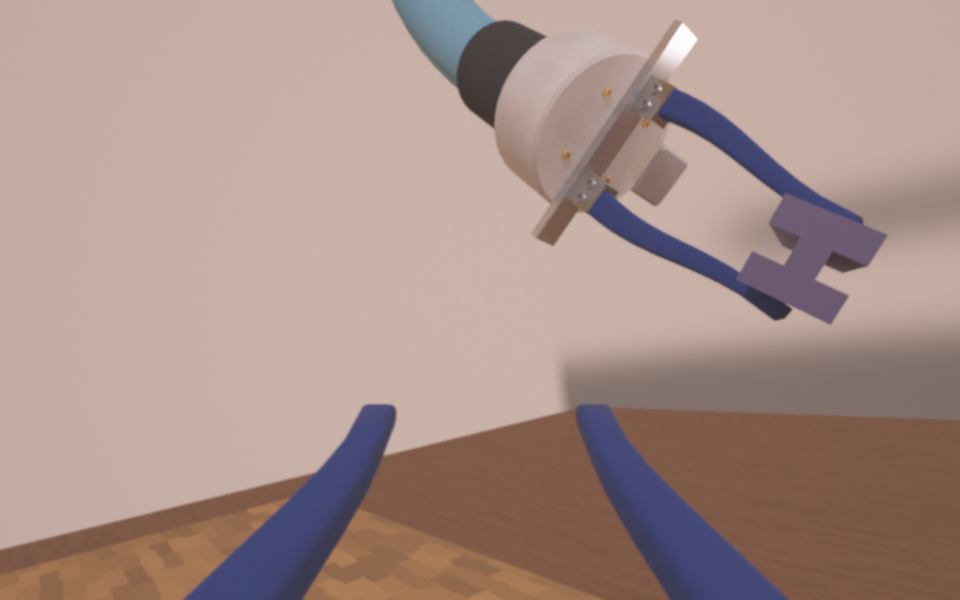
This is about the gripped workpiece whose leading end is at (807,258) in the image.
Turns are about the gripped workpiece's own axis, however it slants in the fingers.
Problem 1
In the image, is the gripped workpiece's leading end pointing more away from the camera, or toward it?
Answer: Toward
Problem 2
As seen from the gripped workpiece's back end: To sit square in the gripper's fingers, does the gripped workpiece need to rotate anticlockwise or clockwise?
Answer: Anticlockwise
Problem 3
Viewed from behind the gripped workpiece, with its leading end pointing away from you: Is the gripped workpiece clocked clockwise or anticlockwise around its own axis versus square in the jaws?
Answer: Clockwise
